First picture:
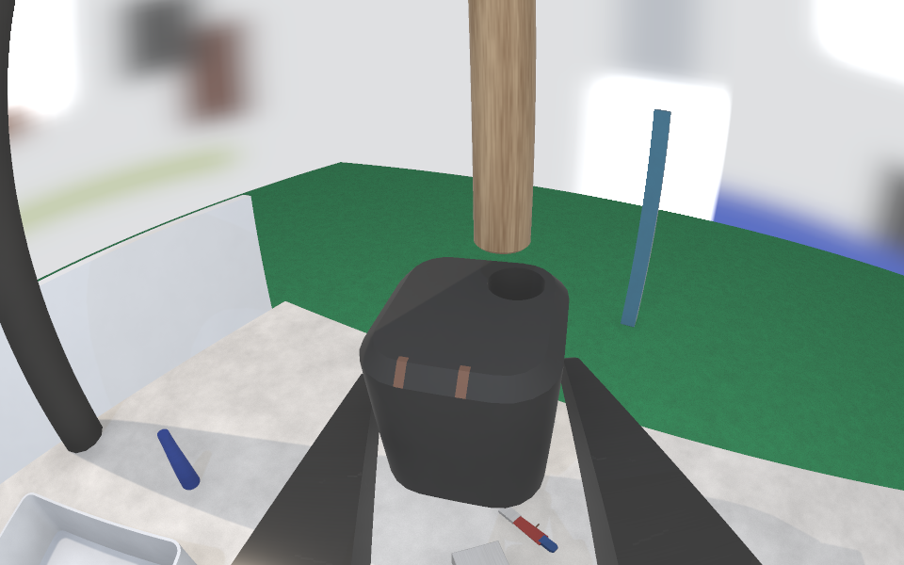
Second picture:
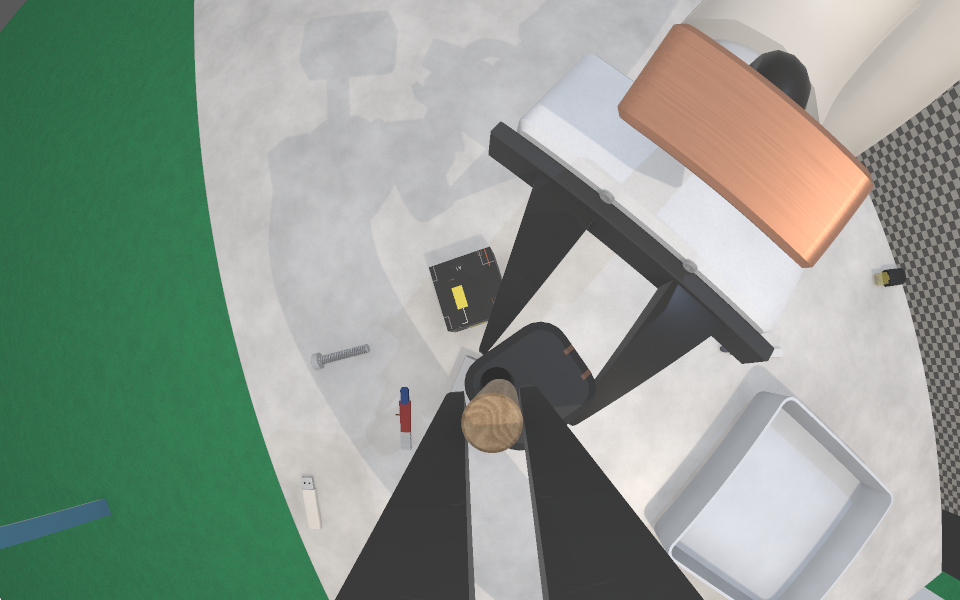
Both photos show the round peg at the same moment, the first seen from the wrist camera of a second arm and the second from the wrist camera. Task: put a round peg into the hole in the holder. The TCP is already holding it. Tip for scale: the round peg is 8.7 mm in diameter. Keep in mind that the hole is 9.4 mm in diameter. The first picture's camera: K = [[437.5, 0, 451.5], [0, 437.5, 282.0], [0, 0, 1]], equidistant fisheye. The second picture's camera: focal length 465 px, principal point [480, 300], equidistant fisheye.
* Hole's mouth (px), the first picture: [516, 283]
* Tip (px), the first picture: [502, 242]
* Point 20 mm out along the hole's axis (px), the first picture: [518, 161]
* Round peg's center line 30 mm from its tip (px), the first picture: [502, 39]
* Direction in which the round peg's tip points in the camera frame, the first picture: [0.04, 0.85, 0.53]
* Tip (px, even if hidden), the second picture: [499, 395]
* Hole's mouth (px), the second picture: [496, 384]
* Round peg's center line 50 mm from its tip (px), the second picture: [492, 421]
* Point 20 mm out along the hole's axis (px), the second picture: [497, 388]
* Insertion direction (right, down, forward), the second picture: [0.03, 0.14, 0.99]
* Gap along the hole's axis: 6.6 mm
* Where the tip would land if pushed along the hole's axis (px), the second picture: [499, 394]
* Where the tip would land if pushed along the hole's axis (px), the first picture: [501, 278]

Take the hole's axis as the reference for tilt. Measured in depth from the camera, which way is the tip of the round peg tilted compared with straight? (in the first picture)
Toward the camera

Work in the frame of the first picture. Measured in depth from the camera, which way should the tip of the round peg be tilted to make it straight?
Away from the camera

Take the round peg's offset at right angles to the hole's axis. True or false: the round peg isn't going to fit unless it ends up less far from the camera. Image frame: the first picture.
True

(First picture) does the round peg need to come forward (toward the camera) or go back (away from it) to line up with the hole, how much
forward, 1.3 mm

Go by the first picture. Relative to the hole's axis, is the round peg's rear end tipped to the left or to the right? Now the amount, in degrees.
Right, 1°

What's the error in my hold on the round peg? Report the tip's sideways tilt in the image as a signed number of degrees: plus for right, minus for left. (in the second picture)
2°

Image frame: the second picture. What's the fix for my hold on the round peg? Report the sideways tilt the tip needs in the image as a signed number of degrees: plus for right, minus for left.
-2°
